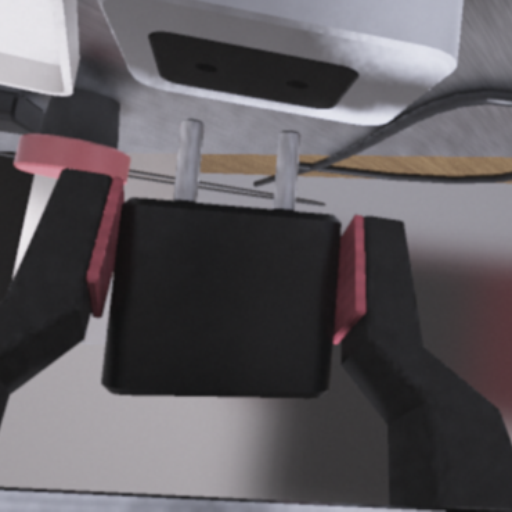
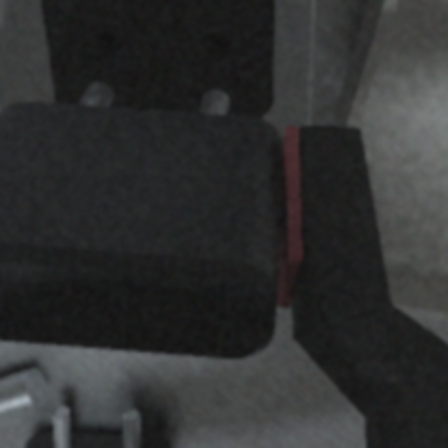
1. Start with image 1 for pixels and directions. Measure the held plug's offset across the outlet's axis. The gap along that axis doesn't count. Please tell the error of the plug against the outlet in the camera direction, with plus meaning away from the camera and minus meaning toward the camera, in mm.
-4.1 mm
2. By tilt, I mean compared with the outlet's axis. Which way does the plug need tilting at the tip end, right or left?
Right
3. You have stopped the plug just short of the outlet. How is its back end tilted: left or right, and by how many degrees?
Right, 4°
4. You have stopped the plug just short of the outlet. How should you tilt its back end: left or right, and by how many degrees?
Left, 4°
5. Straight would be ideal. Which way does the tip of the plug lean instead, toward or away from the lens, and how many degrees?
Toward the lens, 2°
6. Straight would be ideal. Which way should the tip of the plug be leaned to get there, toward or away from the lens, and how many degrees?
Away from the lens, 2°
